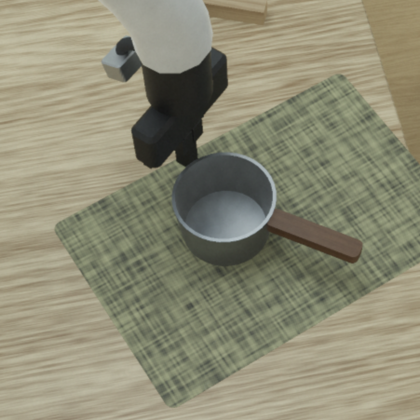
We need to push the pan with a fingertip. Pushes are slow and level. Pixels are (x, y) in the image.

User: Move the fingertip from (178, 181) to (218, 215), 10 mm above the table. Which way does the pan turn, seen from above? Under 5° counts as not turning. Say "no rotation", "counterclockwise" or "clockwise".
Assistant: no rotation
